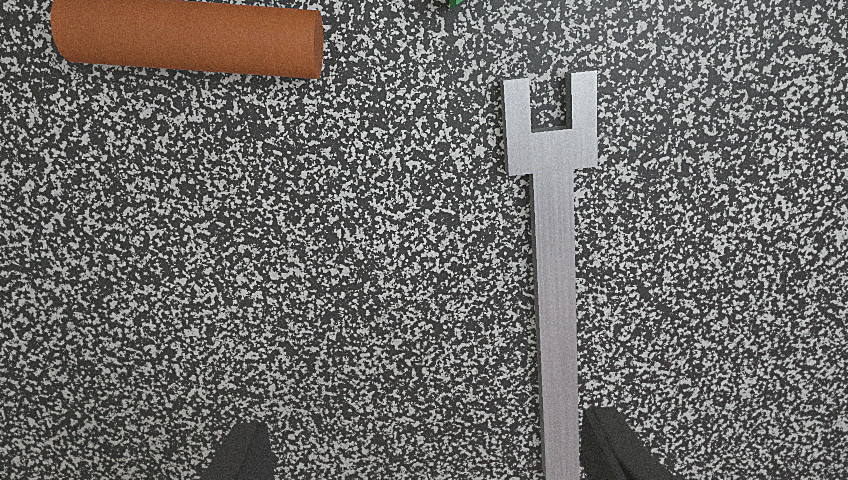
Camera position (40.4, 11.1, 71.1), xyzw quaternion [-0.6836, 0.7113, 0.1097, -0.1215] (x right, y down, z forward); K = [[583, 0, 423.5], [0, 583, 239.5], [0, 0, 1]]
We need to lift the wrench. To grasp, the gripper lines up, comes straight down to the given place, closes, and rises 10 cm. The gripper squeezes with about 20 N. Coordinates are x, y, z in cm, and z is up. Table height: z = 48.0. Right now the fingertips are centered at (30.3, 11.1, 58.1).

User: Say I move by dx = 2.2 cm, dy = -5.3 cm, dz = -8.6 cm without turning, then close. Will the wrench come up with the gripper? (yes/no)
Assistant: no

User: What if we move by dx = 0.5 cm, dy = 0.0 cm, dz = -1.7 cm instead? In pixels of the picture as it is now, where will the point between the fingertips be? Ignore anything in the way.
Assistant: (424, 389)

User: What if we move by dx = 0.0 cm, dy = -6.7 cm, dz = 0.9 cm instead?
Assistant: (691, 452)
